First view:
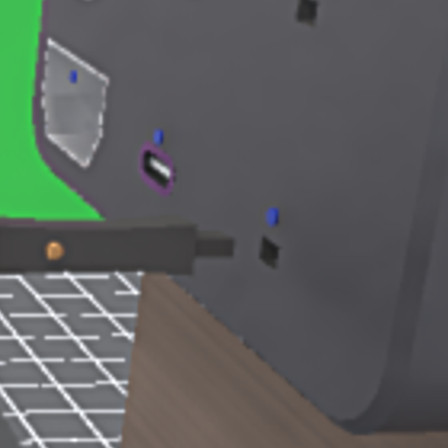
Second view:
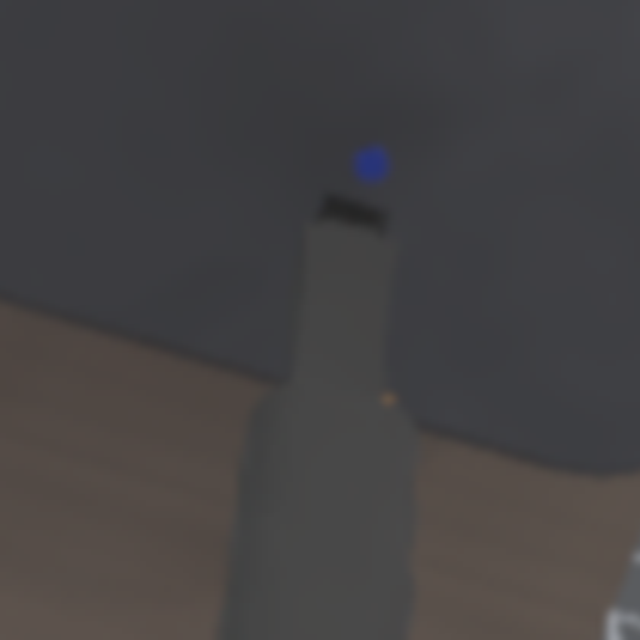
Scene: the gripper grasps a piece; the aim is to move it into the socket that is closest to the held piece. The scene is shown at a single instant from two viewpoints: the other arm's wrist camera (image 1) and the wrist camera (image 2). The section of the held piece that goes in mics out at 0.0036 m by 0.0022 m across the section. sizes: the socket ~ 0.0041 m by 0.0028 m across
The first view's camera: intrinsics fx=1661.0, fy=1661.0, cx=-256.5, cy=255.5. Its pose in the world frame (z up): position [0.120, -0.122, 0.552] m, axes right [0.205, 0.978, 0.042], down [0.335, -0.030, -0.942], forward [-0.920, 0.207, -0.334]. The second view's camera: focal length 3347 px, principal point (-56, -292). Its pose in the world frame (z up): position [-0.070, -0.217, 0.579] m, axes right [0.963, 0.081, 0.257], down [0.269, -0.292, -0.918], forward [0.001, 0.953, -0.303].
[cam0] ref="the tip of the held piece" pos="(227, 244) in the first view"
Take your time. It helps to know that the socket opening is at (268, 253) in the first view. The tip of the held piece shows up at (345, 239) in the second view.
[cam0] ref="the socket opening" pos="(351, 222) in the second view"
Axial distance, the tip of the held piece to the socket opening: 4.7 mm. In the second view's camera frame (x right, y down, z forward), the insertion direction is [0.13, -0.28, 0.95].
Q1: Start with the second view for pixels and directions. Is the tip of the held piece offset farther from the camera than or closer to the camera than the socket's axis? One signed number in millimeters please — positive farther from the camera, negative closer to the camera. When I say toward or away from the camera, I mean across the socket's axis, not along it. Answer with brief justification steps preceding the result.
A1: The second view: tip at (345, 239), socket at (351, 222)
The first view: tip at (227, 244), socket at (268, 253)
Let g be the gap along the axis, d the offset away from the second view's camera, and s the offset to the right in the second view
s ≈ -0.4 mm
In the second view it looks 1.0 mm out along the axis: 0.42 g + 0.91 d = 1.0
In the first view it looks 4.3 mm out along the axis: 0.89 g + 0.04 d - 0.45 s = 4.3
Solving: g = 4.7 mm, d = -1.1 mm
Final answer: -1.1
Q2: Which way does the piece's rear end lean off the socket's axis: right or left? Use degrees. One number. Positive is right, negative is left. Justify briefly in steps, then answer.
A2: Tip at (345, 239)
30 mm back along its center line: (326, 483)
If it were straight, that would be at (335, 486)
The difference has a component of 9.2 px left
At about 19.38 px/mm, that's 9.2 / 19.38 = 0.5 mm
Its rear end leans asin(0.5 / 30) = 1° that way, so its tip points right
Final answer: -1
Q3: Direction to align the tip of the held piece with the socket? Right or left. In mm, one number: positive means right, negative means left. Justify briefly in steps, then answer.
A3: Tip at (345, 239), socket at (351, 222)
Gap along the axis ≈ 4.7 mm
Pushed straight in, it lands at (346, 207)
Its miss has a component of 5.7 px left
Scale that way ≈ 16.28 px/mm
Offset = 5.7 / 16.28 = 0.4 mm
Final answer: 0.4
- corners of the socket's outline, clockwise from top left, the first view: (262, 235), (279, 247), (275, 271), (258, 258)
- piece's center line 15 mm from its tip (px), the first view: (97, 245)
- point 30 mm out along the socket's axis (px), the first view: (7, 256)
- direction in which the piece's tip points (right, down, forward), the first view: [0.99, -0.01, 0.14]
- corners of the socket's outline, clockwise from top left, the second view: (326, 193), (390, 213), (377, 251), (313, 232)
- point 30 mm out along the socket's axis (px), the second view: (343, 460)
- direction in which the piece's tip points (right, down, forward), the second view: [0.15, -0.27, 0.95]
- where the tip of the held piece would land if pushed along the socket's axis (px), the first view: (267, 243)
